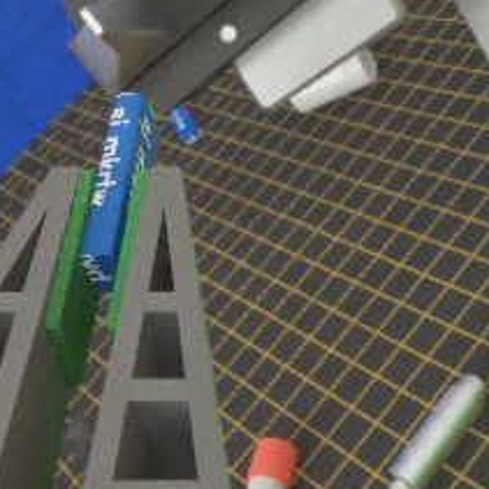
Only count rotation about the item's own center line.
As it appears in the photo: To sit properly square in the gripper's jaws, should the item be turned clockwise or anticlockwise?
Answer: Clockwise

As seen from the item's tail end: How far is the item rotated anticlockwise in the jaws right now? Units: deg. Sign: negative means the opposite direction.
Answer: 9

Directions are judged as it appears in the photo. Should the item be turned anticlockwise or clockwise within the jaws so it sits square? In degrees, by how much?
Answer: Clockwise, 9°
